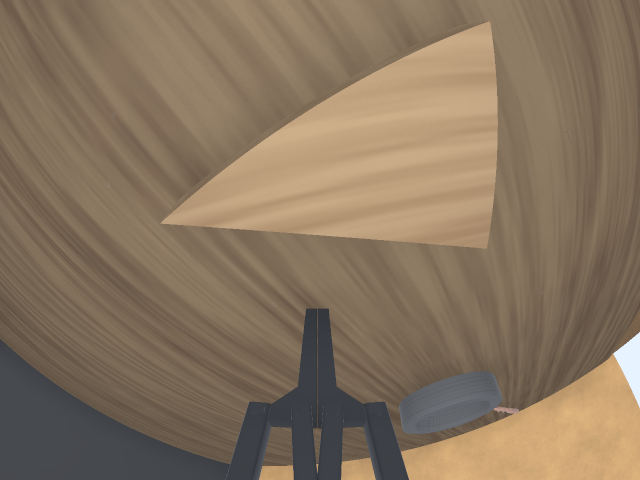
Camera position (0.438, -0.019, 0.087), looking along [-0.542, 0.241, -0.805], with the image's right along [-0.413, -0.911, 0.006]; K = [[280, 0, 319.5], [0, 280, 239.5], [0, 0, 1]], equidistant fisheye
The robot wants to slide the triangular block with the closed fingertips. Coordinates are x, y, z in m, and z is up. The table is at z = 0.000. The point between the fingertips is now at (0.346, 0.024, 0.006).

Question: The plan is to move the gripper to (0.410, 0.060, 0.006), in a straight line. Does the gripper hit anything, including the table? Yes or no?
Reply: No

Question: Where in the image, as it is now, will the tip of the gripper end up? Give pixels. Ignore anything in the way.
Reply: (167, 238)
